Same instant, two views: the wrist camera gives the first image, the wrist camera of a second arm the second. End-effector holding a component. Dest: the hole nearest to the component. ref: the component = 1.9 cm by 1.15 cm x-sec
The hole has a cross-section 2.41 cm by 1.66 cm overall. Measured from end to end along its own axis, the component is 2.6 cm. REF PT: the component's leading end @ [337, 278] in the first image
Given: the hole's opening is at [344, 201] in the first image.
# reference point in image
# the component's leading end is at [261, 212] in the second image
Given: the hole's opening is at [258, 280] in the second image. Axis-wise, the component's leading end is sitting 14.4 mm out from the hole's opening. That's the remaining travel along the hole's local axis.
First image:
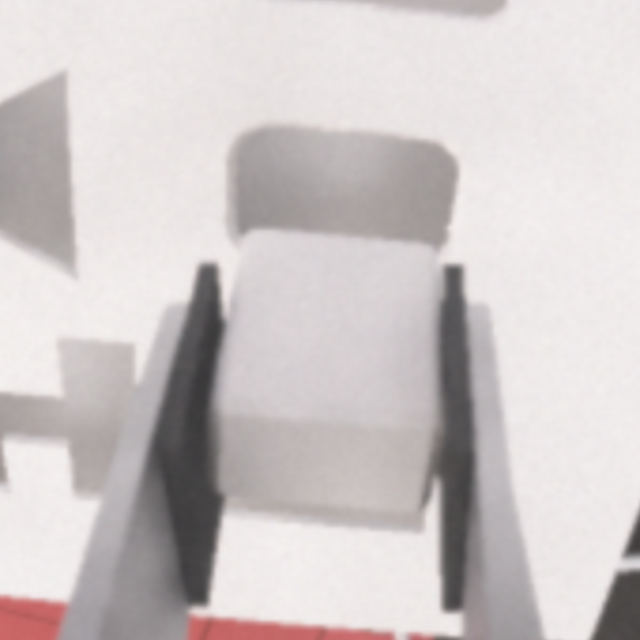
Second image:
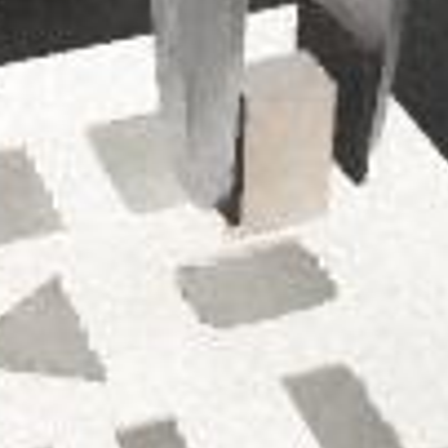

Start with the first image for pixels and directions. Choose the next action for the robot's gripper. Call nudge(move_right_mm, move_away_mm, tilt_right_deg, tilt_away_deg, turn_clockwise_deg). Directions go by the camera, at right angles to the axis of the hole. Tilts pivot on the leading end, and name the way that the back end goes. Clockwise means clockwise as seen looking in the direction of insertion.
nudge(0.0, 0.0, 0, 0, 0)
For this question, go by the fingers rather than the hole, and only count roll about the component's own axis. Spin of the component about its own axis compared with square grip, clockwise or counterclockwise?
Clockwise
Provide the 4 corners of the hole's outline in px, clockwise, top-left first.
[236, 125], [465, 147], [444, 273], [232, 254]
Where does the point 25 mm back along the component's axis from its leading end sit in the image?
[323, 455]
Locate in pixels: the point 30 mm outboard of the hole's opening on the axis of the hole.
[329, 381]
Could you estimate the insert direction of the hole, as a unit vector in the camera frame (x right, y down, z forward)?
[0.01, -0.69, 0.72]
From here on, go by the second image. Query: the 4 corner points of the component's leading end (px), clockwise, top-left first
[200, 207], [298, 183], [323, 218], [223, 243]
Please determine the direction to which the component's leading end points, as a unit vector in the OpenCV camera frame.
[0.01, 0.79, 0.62]
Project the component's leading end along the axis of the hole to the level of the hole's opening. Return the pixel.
[258, 280]
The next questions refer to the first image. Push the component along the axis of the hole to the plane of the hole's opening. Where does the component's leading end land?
[344, 201]
